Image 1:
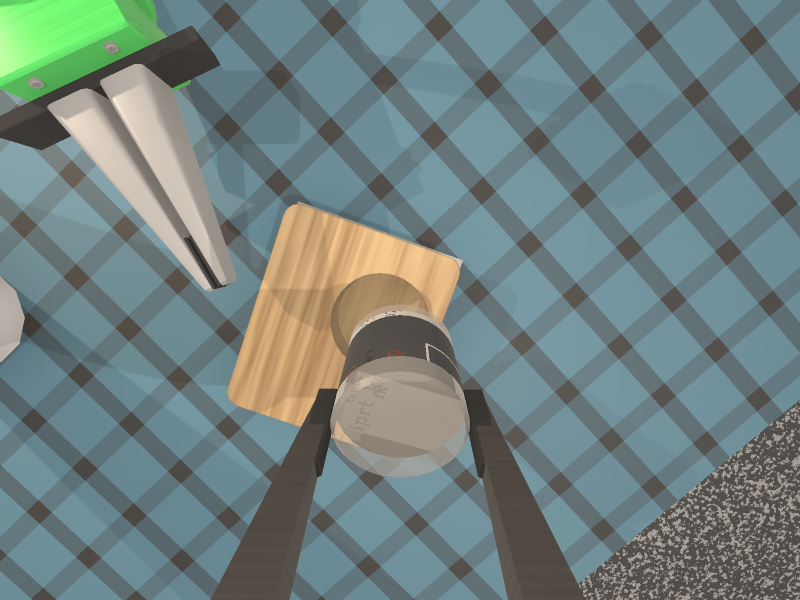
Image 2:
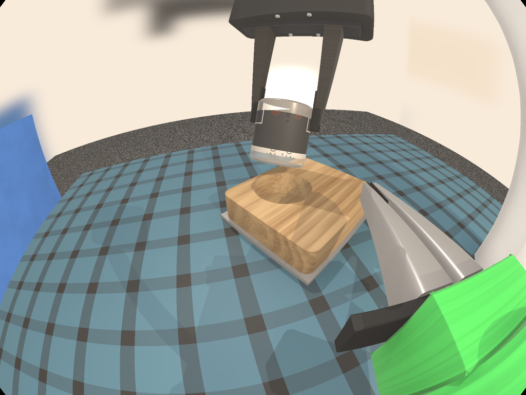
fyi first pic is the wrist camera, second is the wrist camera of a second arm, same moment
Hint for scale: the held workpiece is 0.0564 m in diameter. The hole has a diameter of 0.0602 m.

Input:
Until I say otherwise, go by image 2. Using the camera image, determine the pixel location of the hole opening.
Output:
[282, 186]
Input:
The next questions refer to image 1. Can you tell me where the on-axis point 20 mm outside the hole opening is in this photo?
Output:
[378, 328]
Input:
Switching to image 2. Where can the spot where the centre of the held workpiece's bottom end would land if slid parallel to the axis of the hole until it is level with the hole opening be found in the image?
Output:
[276, 178]
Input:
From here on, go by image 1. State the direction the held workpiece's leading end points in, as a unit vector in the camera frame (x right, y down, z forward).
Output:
[0.01, -0.43, 0.90]
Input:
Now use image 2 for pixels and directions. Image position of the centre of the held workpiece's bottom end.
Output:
[276, 162]
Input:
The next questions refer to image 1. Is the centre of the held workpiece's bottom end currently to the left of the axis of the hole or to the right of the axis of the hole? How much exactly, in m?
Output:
right, 0.0123 m
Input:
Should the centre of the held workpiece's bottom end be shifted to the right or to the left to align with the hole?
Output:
left
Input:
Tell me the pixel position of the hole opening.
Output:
[380, 322]
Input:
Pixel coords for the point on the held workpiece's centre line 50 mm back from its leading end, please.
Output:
[400, 412]
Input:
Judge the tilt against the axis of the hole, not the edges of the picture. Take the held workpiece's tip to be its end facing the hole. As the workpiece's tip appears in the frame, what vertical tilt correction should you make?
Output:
Tip tilted down
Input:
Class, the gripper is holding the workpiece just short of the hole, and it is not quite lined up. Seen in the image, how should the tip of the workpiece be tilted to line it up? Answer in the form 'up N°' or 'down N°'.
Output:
down 20.1°
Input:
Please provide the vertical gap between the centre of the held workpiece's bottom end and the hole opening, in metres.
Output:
0.0197 m
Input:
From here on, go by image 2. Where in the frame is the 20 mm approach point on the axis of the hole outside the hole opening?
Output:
[283, 168]
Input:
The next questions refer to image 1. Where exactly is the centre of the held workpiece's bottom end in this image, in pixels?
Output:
[400, 348]
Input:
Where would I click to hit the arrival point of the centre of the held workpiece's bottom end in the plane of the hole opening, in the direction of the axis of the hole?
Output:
[400, 341]
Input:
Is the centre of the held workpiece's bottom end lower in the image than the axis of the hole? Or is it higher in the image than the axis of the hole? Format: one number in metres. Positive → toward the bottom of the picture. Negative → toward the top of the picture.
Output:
+0.0114
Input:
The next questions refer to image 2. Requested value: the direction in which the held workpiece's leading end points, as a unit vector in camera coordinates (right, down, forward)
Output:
[-0.15, 0.95, 0.29]
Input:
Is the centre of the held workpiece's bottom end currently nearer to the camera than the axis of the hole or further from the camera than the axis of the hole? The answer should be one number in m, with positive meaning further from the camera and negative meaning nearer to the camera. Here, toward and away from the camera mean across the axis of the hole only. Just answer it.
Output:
+0.0152
